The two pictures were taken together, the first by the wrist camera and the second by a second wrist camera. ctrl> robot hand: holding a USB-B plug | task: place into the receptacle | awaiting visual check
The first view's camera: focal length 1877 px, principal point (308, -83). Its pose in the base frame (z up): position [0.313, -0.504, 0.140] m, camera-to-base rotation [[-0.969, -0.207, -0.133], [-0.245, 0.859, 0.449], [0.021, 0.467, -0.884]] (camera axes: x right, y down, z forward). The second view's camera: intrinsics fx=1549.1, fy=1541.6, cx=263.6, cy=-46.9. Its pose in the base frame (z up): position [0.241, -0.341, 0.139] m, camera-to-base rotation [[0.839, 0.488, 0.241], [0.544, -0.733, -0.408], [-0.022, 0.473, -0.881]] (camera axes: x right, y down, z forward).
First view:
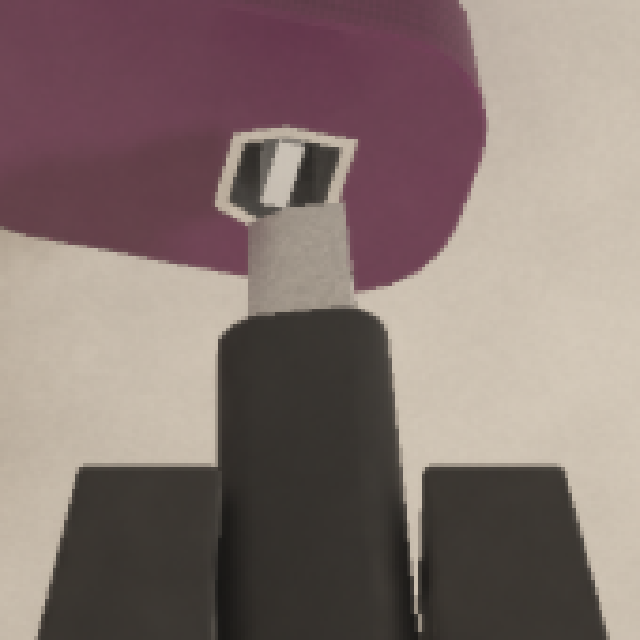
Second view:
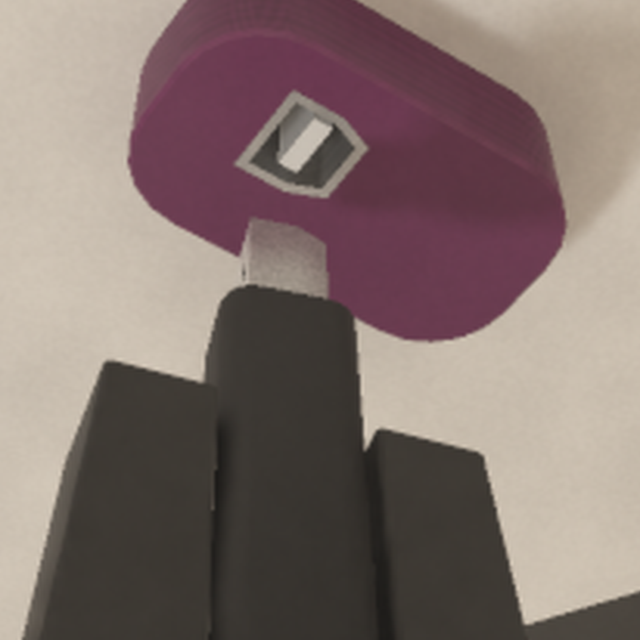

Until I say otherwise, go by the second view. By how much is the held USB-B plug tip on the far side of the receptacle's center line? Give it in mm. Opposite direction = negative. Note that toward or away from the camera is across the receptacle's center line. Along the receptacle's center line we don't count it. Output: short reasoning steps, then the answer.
The second view: tip at (279, 259), receptacle at (305, 150)
The first view: tip at (300, 244), receptacle at (282, 181)
Let g be the gap along the axis, d the offset away from the second view's camera, and s the offset to the right in the second view
s ≈ -2.3 mm
In the second view it looks 10.0 mm out along the axis: 0.58 g + 0.81 d + 0.01 s = 10.0
In the first view it looks 4.8 mm out along the axis: 0.59 g - 0.77 d + 0.26 s = 4.8
Solving: g = 13.1 mm, d = 3.0 mm
So: 3.0
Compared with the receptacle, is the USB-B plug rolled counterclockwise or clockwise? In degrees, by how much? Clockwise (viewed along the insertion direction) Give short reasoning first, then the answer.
Across its tip, its midline runs from (241, 251) to (318, 266)
Matched to the receptacle, that would run from (246, 241) to (312, 277)
So it's rolled about 20° counterclockwise
So: counterclockwise, 20°
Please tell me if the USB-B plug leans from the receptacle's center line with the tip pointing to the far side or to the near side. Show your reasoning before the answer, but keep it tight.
If it were straight, the USB-B plug would be seen about 39° from end-on
It's seen about 34° from end-on
Its rear end leans 39 - 34 = 5° to the near side, so its tip points to the far side
So: far side
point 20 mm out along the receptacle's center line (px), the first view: (285, 343)
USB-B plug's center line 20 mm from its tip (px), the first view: (310, 453)
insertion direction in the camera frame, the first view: [-0.02, -0.47, 0.88]
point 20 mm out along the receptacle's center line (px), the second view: (305, 283)
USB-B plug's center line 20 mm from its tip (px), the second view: (279, 401)
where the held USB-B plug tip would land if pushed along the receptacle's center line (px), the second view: (281, 174)
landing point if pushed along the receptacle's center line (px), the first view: (297, 144)
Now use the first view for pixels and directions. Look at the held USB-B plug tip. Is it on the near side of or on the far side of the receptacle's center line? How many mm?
near side, 3.6 mm
